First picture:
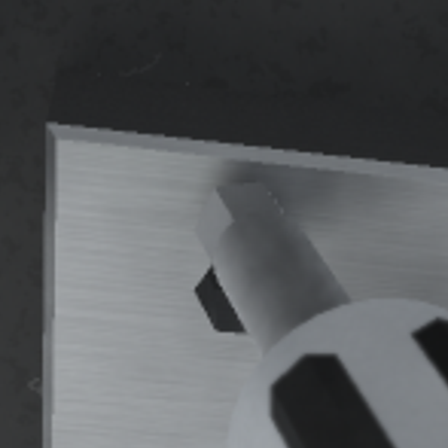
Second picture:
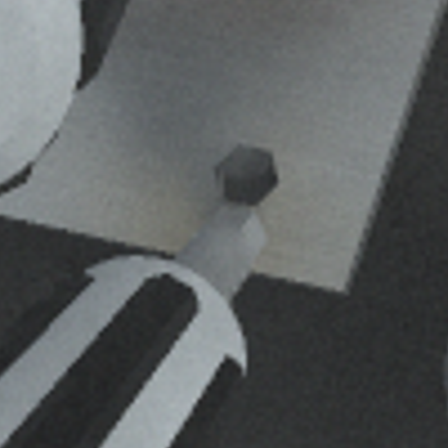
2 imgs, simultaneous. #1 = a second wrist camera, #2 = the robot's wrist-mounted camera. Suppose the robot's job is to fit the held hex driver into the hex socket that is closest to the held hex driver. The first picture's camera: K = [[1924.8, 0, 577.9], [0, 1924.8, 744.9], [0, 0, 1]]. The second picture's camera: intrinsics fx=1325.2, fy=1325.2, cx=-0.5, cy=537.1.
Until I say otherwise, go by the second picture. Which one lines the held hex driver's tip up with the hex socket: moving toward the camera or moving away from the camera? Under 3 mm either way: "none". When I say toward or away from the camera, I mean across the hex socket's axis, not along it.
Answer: Toward
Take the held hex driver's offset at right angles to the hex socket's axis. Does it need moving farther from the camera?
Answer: No.
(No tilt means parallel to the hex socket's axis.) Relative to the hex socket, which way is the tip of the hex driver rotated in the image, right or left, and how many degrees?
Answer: Right, 12 degrees
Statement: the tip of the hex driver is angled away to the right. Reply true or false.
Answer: true
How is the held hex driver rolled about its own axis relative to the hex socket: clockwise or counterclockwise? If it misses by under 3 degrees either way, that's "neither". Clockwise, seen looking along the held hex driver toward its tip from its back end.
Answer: Counterclockwise
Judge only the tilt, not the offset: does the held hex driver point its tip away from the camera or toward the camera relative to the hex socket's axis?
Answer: Away
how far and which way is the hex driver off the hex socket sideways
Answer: 1.1 mm left
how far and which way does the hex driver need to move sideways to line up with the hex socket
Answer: 1.1 mm right
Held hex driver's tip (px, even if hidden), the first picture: (240, 222)
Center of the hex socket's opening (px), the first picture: (242, 294)
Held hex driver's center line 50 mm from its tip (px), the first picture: (373, 436)
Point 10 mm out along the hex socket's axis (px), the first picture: (243, 331)
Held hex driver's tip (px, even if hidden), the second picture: (236, 234)
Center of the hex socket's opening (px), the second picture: (246, 175)
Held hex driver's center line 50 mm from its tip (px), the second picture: (146, 353)
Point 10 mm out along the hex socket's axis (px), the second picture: (245, 196)
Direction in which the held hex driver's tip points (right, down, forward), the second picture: [0.37, -0.48, 0.80]
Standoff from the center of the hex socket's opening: 0.20 cm
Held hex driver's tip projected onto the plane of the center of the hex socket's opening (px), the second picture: (236, 230)
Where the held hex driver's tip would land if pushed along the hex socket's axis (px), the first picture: (239, 215)
